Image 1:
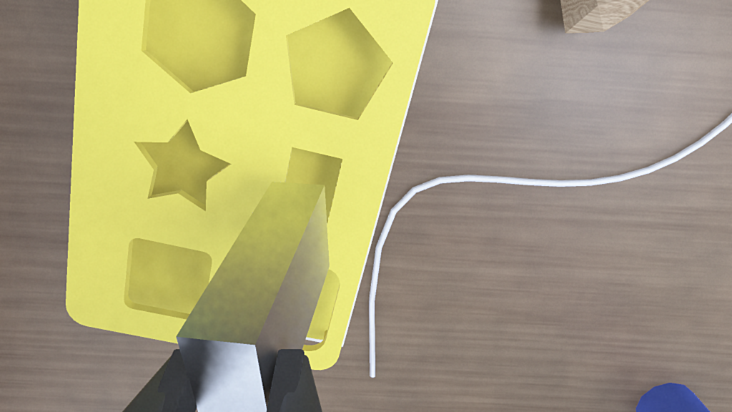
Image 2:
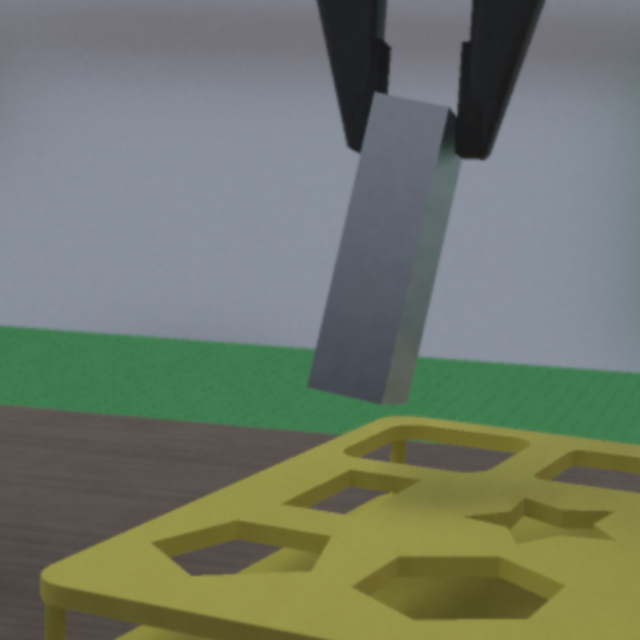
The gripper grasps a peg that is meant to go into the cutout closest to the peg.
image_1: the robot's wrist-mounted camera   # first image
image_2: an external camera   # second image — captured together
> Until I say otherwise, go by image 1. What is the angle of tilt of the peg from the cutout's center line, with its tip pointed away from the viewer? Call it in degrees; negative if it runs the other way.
-14

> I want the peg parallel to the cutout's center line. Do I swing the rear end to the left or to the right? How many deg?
6° right

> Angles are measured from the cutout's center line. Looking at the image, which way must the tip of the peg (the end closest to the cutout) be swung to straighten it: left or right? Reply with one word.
left

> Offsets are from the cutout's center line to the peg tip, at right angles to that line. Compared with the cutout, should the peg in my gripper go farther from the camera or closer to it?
It should go closer to the camera.

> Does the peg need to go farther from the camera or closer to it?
Closer to the camera, by 3.5 mm.

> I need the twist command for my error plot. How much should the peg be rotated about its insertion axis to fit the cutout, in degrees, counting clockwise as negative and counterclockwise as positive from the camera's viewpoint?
-14°

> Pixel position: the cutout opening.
(308, 196)

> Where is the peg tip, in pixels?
(302, 225)

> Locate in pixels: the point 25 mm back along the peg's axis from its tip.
(285, 263)

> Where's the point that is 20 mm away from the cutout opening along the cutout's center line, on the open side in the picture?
(303, 211)

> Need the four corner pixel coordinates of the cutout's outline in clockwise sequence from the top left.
(291, 146), (342, 158), (323, 242), (274, 231)

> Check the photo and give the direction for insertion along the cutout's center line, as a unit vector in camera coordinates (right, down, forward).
[-0.01, -0.36, 0.93]

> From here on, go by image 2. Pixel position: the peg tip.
(359, 395)

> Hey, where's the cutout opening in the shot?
(353, 491)

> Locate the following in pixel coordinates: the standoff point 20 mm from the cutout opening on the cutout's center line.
(354, 421)

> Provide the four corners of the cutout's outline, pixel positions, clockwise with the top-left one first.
(280, 504), (350, 469), (421, 479), (355, 516)

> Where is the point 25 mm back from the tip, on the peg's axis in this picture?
(378, 308)

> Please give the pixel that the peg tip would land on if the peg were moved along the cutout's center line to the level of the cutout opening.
(357, 488)

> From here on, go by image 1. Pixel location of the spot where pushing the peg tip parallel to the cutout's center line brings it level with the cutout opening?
(307, 203)
